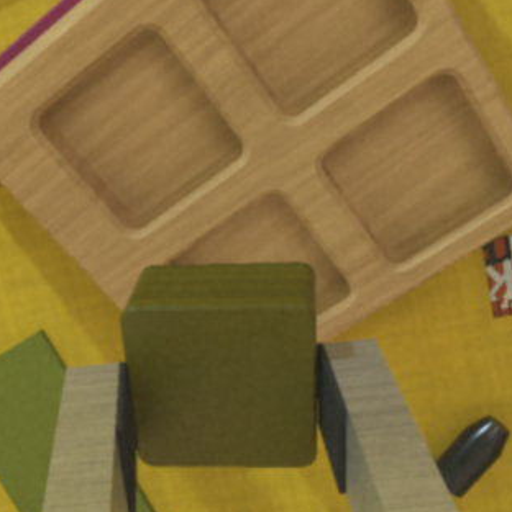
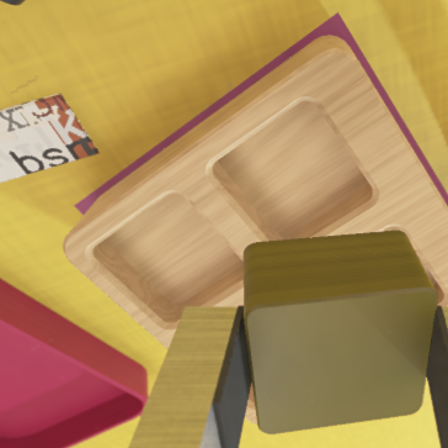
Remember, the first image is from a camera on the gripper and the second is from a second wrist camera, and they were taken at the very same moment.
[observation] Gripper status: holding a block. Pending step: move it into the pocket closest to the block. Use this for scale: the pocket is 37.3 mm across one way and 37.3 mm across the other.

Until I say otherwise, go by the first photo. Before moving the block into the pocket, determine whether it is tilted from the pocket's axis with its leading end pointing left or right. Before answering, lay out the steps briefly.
Leading end at [231, 341]
20 mm back along its center line: [222, 388]
If it were straight, that would be at [232, 394]
The difference has a component of 9.6 px left
At about 5.13 px/mm, that's 9.6 / 5.13 = 1.9 mm
Its back end leans asin(1.9 / 20) = 5° that way, so its leading end points right
Answer: right

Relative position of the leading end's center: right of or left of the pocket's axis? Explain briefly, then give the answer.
Leading end at [231, 341], pocket at [259, 283]
Gap along the axis ≈ 46.3 mm
Pushed straight in, it lands at [229, 248]
Its miss has a component of 28.4 px left
Scale that way ≈ 3.8 px/mm
Offset = 28.4 / 3.8 = 7.5 mm
Answer: left

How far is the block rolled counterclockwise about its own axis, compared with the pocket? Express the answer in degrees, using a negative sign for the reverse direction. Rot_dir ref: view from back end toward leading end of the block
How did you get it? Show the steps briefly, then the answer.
Across its leading end, its midline runs from [150, 342] to [314, 340]
Matched to the pocket, that would run from [167, 381] to [299, 299]
So it's rolled about 33° clockwise
Answer: -33

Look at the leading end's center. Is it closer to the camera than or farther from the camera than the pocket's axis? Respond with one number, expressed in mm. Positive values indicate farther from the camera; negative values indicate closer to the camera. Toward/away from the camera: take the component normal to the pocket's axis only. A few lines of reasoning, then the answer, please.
The first photo: leading end at [231, 341], pocket at [259, 283]
The second photo: leading end at [327, 300], pocket at [294, 183]
Let g be the gap along the axis, d the offset away from the first photo's camera, and s the offset to the right in the first photo
s ≈ -7.5 mm
In the first photo it looks 11.9 mm out along the axis: 0.47 g + 0.88 d + 0.03 s = 11.9
In the second photo it looks 27.0 mm out along the axis: 0.38 g - 0.92 d + 0.04 s = 27.0
Solving: g = 45.9 mm, d = -10.7 mm
Answer: -10.7

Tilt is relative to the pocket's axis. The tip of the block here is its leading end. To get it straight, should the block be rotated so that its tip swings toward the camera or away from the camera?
Toward the camera

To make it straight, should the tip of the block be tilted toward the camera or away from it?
The tip should be tilted 4° toward the camera.
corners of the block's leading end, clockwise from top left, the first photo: [141, 266], [313, 263], [314, 411], [158, 411]
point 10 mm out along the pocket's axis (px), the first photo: [261, 301]
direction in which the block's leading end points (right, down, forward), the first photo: [0.09, -0.49, 0.87]
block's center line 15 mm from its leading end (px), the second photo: [338, 345]
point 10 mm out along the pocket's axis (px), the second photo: [294, 197]
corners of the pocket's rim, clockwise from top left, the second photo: [206, 169], [309, 97], [378, 197], [281, 257]
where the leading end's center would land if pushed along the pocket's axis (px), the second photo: [319, 214]

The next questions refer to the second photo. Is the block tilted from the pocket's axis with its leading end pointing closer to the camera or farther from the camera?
closer

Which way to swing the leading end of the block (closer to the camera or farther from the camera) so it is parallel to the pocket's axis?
farther
